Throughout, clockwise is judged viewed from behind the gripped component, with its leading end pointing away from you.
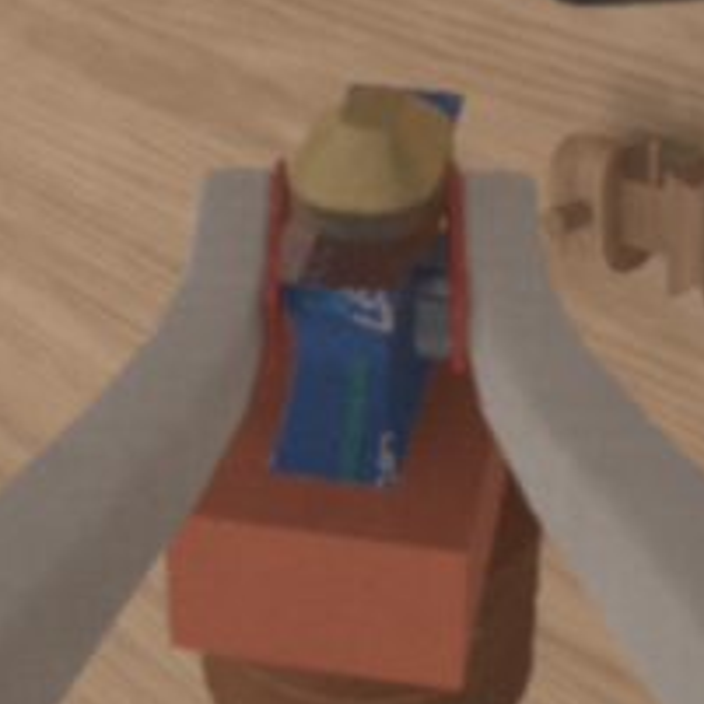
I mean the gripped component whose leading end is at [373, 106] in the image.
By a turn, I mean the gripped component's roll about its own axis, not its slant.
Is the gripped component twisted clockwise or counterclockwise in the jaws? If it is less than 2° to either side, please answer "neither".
Counterclockwise
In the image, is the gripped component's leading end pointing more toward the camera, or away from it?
Toward
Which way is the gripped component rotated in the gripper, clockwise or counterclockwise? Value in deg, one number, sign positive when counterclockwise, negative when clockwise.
10.7
